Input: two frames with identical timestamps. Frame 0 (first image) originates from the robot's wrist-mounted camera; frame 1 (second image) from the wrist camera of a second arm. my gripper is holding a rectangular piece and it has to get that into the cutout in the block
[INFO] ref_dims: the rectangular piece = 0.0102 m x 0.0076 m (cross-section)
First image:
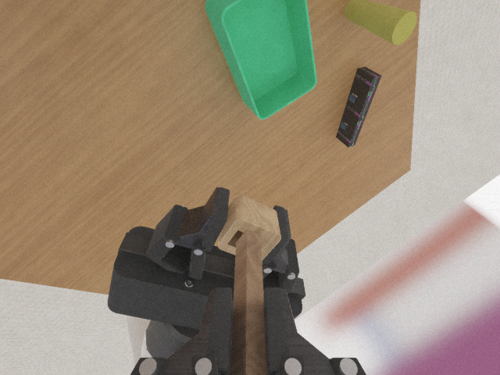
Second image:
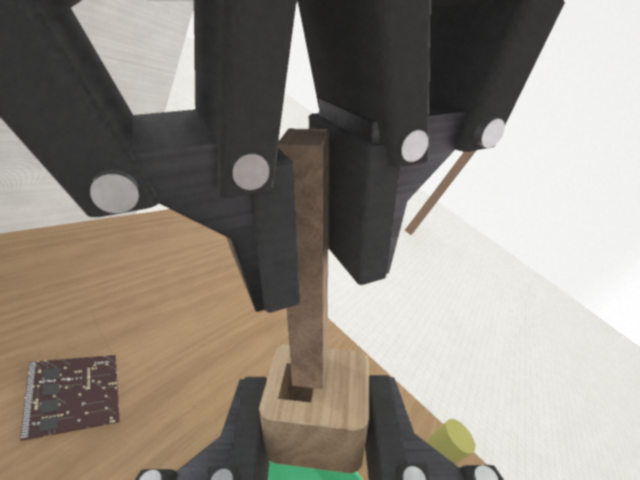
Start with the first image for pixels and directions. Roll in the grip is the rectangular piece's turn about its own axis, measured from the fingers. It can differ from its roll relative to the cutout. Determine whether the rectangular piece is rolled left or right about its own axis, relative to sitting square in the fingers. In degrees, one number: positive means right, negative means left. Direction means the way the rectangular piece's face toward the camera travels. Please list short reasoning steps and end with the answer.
Across its tip, its midline runs from (241,235) to (255,241)
Square in the fingers, that would run from (240,238) to (256,238)
So it's rolled about 31° right
So: 31
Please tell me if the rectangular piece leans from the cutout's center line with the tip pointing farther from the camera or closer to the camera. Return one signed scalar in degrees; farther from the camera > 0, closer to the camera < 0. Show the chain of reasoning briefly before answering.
If it were straight, the rectangular piece would be seen about 45° from end-on
It's seen about 47° from end-on
Its tail end leans 47 - 45 = 2° farther from the camera, so its tip points closer to the camera
So: -2
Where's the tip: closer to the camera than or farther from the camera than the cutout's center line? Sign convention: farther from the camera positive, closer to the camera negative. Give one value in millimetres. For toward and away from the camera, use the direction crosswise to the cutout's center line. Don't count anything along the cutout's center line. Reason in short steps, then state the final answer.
The first image: tip at (248,238), cutout at (239,240)
The second image: tip at (310,370), cutout at (298,381)
Let g be the gap along the axis, d the offset away from the first image's camera, and s the offset to the right in the first image
s ≈ 4.1 mm
In the first image it looks -0.9 mm out along the axis: 0.71 g + 0.7 d - 0.01 s = -0.9
In the second image it looks 2.4 mm out along the axis: 0.61 g - 0.75 d + 0.26 s = 2.4
Solving: g = 0.3 mm, d = -1.5 mm
So: -1.5
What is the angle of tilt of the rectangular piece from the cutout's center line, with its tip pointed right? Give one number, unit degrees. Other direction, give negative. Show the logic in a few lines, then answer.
Tip at (248,238)
50 mm back along its center line: (248,349)
If it were straight, that would be at (252,347)
The difference has a component of 3.7 px left
At about 3.02 px/mm, that's 3.7 / 3.02 = 1.2 mm
Its tail end leans asin(1.2 / 50) = 1° that way, so its tip points right
So: 1
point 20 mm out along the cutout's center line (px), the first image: (239,274)
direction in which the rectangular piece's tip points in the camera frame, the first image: [0.00, -0.60, 0.80]
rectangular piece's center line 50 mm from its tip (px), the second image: (305,193)
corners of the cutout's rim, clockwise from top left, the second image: (286,363), (316,366), (311,402), (277,398)
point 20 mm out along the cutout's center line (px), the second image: (295,323)
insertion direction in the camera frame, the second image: [0.00, 0.85, 0.52]
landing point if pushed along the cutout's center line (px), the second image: (310,371)
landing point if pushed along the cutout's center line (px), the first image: (248,237)
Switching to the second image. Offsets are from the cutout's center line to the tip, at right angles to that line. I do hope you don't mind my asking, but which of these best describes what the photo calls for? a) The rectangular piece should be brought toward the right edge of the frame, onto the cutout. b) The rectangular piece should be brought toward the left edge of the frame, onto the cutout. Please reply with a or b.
b
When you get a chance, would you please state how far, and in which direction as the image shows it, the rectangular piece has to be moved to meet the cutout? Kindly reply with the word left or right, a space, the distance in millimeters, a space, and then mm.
left 3.3 mm
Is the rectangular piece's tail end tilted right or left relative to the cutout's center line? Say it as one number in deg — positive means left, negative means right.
1
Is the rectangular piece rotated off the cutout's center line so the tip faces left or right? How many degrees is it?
right, 1°
